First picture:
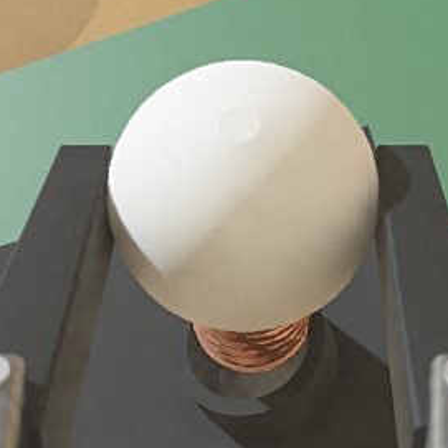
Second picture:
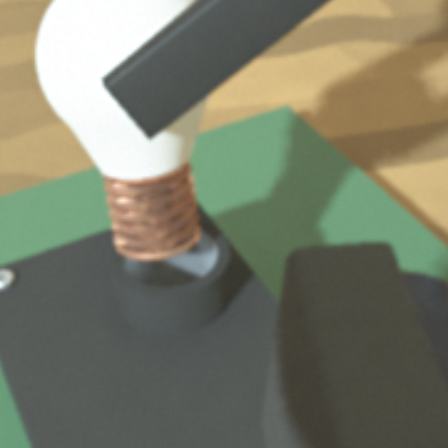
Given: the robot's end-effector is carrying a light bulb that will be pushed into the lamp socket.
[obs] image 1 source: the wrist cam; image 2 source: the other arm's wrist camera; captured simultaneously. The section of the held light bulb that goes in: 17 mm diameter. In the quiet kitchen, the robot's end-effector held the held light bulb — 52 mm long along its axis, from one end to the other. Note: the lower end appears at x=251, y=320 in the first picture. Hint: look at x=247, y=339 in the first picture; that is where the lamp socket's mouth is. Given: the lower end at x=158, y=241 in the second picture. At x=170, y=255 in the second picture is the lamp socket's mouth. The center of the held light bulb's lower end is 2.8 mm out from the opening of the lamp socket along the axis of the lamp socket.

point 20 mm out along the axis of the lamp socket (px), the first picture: x=208, y=282
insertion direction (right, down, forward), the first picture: [0.23, 0.47, 0.85]
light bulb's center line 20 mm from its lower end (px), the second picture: x=143, y=144
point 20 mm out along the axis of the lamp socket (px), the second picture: x=159, y=170
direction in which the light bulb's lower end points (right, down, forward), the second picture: [0.13, 0.92, 0.38]
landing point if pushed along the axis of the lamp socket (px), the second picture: x=160, y=252
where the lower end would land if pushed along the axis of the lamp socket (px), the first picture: x=256, y=327
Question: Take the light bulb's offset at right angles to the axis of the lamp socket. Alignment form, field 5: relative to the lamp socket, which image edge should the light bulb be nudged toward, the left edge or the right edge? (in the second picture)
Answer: Right edge
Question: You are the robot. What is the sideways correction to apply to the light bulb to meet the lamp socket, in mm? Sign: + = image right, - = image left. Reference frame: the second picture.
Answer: +1.8 mm
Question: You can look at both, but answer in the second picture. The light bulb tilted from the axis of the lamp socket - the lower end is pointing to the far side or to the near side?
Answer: near side
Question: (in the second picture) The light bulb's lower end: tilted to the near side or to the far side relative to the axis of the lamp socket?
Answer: near side
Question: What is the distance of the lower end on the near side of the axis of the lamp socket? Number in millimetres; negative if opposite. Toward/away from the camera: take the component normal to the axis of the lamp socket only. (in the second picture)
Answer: -1.3
